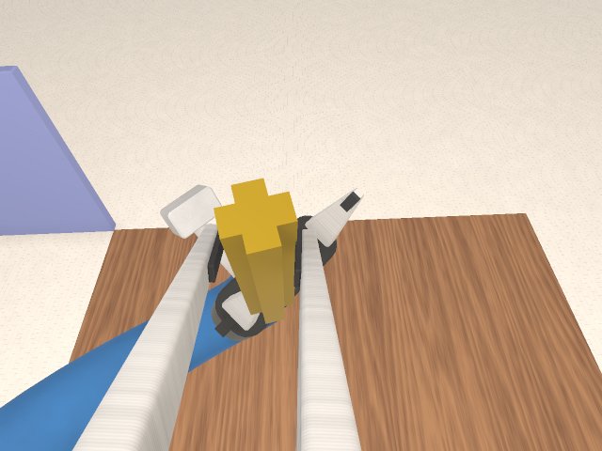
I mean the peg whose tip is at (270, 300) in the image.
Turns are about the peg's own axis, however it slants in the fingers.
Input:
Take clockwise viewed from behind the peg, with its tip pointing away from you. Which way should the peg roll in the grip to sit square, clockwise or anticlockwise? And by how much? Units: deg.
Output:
17° clockwise
